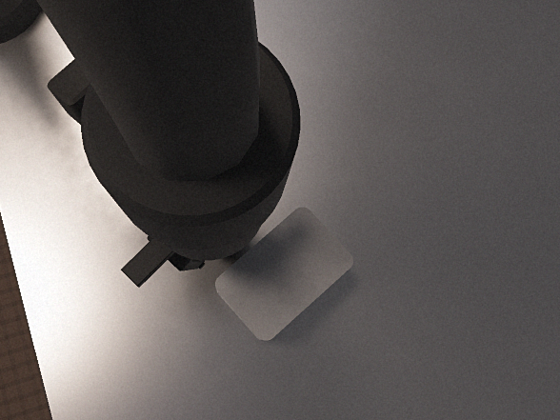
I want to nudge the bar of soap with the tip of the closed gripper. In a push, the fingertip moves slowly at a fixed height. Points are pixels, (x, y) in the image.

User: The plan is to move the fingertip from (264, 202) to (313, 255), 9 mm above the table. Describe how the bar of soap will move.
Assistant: It slides, and turns clockwise by about 40° (seen from above).
